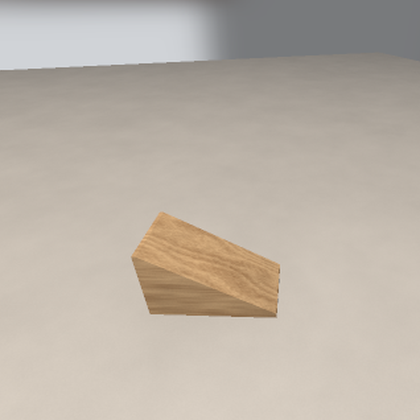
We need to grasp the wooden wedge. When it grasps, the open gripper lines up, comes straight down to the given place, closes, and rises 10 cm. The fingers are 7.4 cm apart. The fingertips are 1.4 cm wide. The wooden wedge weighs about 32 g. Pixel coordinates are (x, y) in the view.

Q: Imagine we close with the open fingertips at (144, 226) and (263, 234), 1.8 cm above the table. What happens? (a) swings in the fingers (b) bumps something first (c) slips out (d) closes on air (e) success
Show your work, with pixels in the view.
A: Way in: clear.
Between the pads: nothing. They close 0.4 cm to the side of it.
Answer: d
